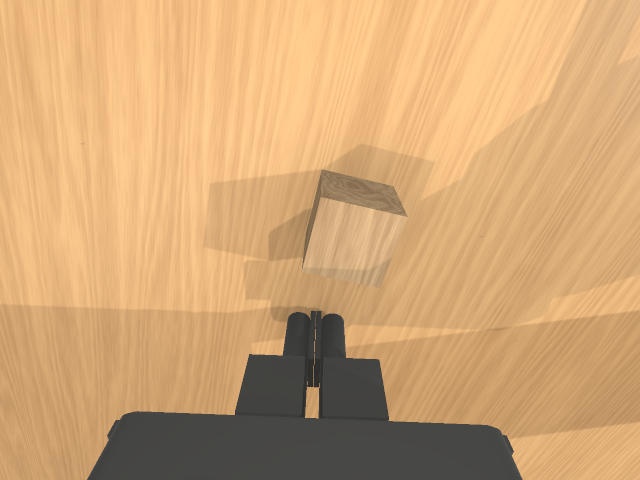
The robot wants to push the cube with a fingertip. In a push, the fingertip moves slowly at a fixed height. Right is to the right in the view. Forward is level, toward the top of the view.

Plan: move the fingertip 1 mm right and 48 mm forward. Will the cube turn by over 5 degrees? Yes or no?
Yes

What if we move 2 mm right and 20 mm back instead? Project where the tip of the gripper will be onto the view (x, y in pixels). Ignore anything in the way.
(319, 356)

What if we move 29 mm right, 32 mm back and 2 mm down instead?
(373, 370)

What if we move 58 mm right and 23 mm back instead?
(433, 361)

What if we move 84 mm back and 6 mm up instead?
(316, 447)
